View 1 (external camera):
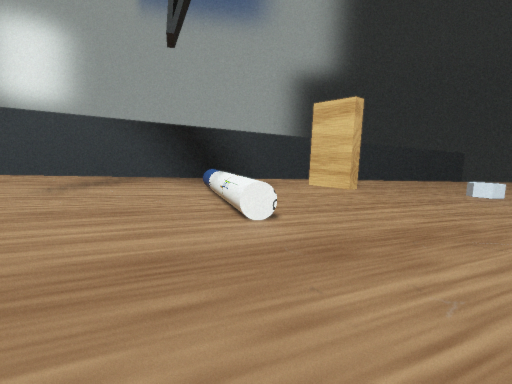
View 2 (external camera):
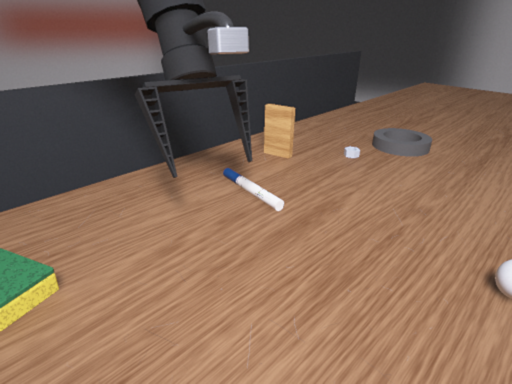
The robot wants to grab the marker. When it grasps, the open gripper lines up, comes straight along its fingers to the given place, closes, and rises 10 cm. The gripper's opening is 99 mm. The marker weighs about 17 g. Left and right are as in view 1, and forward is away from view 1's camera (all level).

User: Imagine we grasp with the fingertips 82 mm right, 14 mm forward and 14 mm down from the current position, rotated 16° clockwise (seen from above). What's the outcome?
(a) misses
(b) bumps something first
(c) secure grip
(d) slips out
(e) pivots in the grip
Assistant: a
